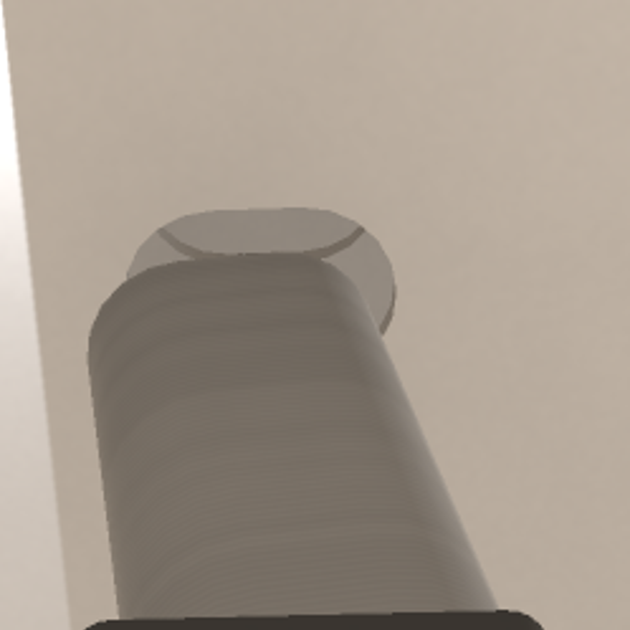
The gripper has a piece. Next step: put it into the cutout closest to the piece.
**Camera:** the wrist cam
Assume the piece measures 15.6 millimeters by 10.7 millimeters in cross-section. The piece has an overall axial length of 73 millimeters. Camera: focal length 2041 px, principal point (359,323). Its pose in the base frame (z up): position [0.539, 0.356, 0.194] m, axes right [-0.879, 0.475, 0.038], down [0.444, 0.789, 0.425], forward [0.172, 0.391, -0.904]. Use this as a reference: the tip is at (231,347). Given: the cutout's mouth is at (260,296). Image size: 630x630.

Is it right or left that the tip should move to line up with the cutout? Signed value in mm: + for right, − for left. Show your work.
Tip at (231,347), cutout at (260,296)
Gap along the axis ≈ 9.0 mm
Pushed straight in, it lands at (234,279)
Its miss has a component of 26.2 px left
Scale that way ≈ 17.13 px/mm
Offset = 26.2 / 17.13 = 1.5 mm
Final answer: 1.5
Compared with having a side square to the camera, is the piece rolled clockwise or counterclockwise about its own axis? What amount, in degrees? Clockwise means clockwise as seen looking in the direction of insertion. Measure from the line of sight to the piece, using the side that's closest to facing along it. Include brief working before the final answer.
Across its tip, its midline runs from (89,360) to (371,333)
Square to the camera, that would run from (94,384) to (368,309)
So it's rolled about 11° clockwise
Final answer: clockwise, 11 degrees
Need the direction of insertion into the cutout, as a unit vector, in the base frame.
[0.00, 0.00, -1.00]
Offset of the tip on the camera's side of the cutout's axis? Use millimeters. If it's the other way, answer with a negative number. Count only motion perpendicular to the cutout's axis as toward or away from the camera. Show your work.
Tip at (231,347), cutout at (260,296)
Gap along the axis ≈ 9.0 mm
Pushed straight in, it lands at (234,279)
Its miss has a component of 15.8 px closer to the camera
Scale that way ≈ 15.61 px/mm
Offset = 15.8 / 15.61 = 1.0 mm
Final answer: 1.0
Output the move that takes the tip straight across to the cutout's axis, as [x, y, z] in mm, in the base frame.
[-0.8, 1.7, 0.0]
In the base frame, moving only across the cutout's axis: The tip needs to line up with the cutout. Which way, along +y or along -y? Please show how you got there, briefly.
Move right ≈ 1.5 mm, along [-0.86, 0.52, 0.00]
Move farther from the camera ≈ 1.0 mm, along [0.52, 0.86, 0.00]
y: 1.5 × 0.52 + 1.0 × 0.86 = 1.6 mm
Final answer: +y
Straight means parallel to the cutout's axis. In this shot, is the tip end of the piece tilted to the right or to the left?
It's tilted to the left.
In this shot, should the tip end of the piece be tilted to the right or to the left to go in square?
It should be tilted to the right.
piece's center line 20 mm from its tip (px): (282,532)
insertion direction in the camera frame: [-0.04, -0.43, 0.90]
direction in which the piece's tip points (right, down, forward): [-0.17, -0.41, 0.89]
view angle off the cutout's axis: 24 degrees
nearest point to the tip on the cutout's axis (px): (259,364)
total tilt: 8 degrees
